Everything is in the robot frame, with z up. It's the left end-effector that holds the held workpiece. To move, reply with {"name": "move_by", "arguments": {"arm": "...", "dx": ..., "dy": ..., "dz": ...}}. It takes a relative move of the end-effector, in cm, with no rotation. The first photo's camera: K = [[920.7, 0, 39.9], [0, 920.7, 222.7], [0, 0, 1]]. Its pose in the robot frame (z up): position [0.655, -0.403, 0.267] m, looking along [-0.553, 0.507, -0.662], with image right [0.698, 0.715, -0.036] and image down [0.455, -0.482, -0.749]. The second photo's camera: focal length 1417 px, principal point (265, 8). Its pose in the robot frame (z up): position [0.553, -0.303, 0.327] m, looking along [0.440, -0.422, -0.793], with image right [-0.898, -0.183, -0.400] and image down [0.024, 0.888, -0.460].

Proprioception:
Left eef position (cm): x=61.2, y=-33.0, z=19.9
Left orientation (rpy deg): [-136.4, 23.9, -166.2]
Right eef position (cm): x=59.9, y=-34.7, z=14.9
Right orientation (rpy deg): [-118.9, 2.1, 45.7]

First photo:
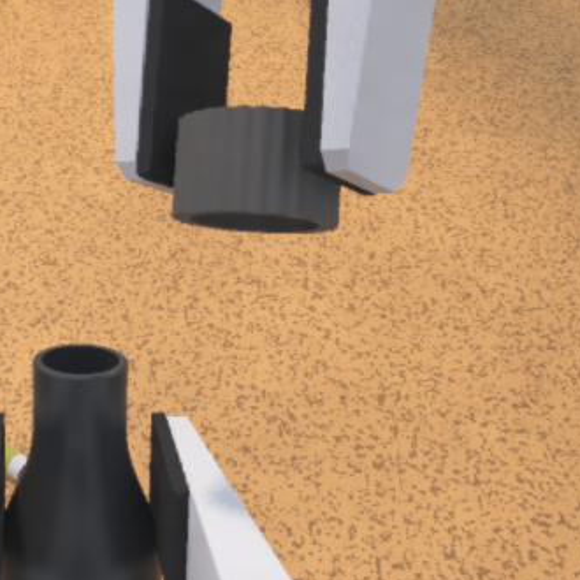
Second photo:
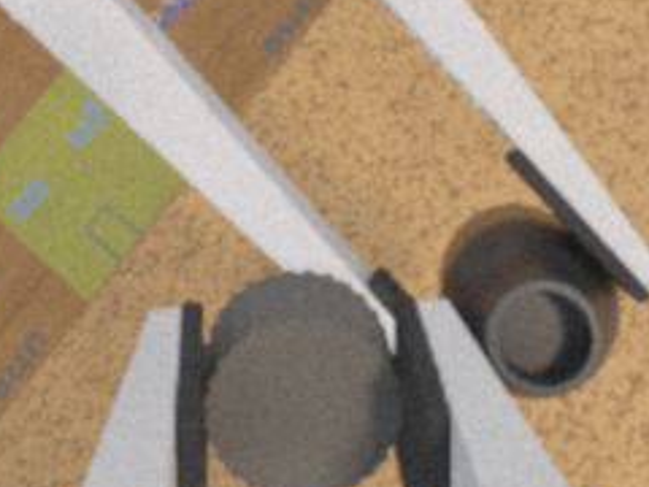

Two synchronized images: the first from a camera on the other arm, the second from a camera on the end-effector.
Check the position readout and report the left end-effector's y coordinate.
-33.0 cm

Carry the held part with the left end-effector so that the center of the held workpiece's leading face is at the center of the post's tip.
{"name": "move_by", "arguments": {"arm": "left", "dx": -1.7, "dy": -1.1, "dz": -2.9}}
